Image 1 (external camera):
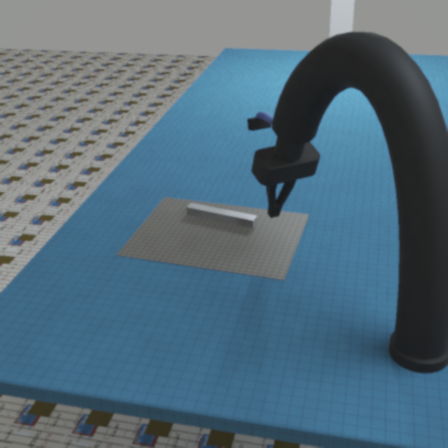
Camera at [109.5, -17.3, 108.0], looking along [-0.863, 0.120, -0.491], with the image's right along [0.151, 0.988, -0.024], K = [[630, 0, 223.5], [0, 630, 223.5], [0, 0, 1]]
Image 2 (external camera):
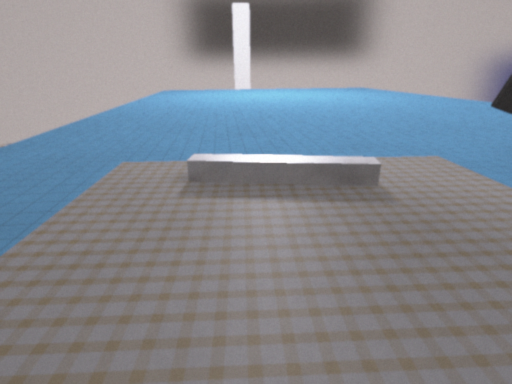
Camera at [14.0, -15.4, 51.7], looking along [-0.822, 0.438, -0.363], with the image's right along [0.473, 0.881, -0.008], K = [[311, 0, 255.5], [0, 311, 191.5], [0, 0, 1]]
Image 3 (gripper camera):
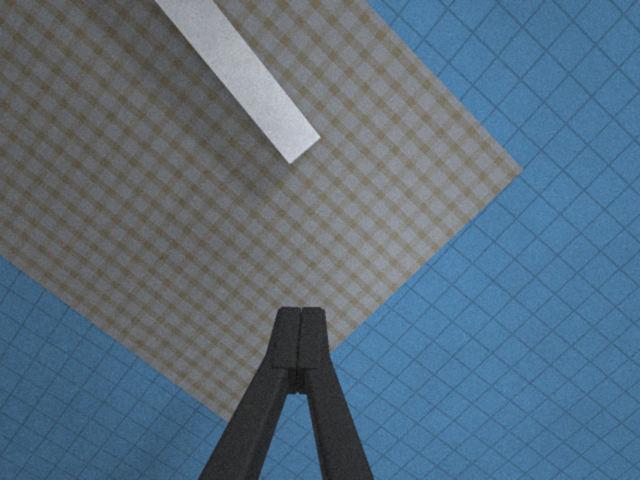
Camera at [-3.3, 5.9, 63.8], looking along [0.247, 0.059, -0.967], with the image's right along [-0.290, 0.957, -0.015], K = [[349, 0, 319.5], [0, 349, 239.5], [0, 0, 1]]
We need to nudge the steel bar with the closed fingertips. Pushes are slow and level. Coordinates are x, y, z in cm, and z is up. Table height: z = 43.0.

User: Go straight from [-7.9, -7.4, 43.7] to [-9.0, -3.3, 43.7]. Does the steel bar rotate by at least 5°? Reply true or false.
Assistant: true
